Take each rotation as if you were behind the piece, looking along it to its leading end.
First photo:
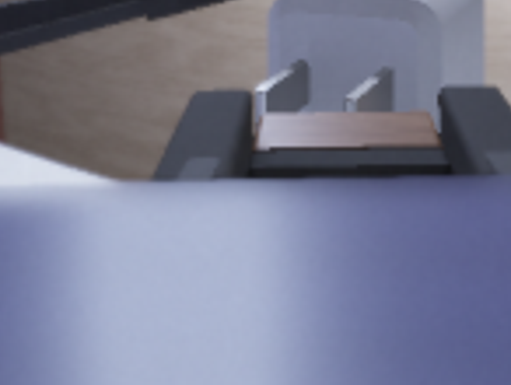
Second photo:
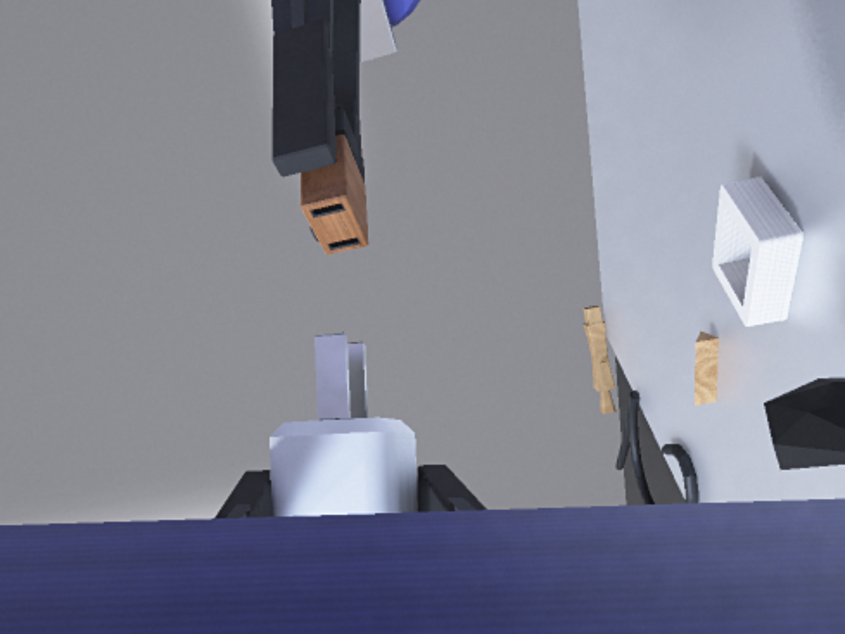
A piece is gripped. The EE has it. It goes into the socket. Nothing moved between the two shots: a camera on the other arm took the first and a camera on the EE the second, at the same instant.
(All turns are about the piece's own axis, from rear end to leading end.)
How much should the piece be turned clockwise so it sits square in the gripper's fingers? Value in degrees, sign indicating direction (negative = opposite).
+18
